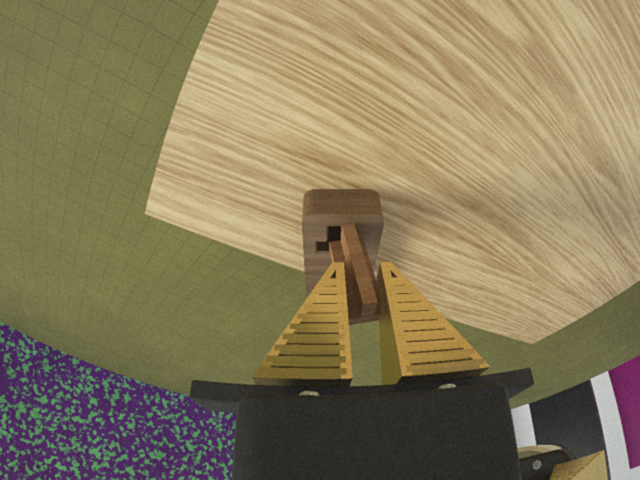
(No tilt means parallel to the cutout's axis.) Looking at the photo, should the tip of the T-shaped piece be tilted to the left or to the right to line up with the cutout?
To the right.

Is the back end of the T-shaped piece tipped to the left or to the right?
right

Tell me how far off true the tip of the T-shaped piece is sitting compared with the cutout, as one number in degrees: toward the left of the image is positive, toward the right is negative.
9°

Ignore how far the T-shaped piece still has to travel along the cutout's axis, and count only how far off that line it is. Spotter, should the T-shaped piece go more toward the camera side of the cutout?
No

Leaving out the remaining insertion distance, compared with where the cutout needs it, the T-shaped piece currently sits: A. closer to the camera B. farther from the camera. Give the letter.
A

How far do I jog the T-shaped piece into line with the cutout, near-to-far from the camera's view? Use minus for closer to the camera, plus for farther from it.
+4 mm

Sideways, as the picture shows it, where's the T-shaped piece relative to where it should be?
Too far right
